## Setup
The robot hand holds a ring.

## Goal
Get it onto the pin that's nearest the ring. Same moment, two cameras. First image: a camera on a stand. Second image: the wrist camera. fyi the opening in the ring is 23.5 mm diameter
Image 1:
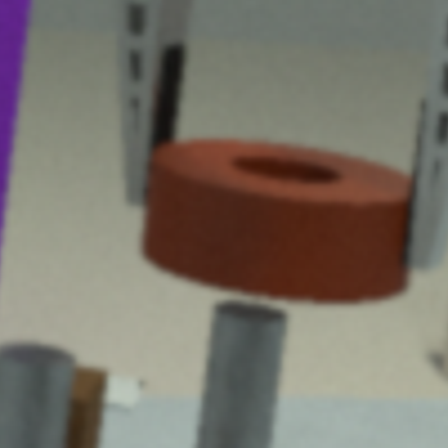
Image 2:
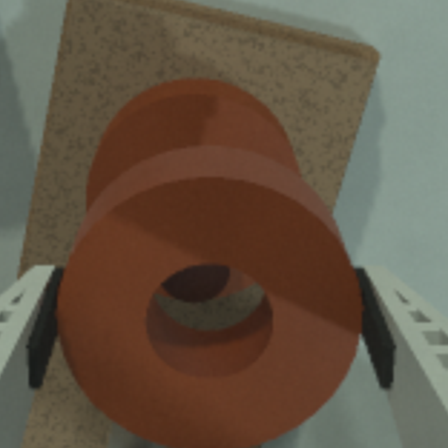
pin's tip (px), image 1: (250, 311)
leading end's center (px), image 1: (274, 267)
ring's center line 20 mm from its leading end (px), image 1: (285, 172)
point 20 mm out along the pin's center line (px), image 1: (263, 216)
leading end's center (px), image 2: (208, 278)
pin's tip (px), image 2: (193, 270)
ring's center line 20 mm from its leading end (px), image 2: (209, 321)
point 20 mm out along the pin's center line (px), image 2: (193, 309)
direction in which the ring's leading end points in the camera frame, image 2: [0.00, -0.38, 0.92]
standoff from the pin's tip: 9.6 mm
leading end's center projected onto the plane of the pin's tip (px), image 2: (208, 261)
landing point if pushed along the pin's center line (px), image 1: (268, 312)

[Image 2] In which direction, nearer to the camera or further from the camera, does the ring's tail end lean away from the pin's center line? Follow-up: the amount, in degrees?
0 degrees

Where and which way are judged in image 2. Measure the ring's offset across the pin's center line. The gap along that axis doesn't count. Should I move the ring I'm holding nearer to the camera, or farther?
I should move it farther.

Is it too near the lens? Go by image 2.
Yes

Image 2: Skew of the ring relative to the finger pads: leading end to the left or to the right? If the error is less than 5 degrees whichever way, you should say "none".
none
